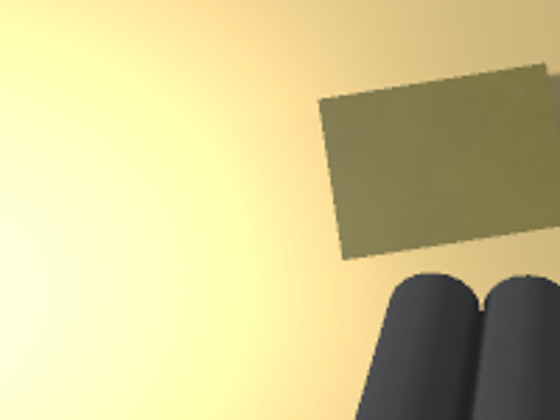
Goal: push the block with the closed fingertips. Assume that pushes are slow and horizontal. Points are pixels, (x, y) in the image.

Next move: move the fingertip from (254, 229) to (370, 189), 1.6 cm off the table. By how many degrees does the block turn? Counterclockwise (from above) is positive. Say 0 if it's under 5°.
0
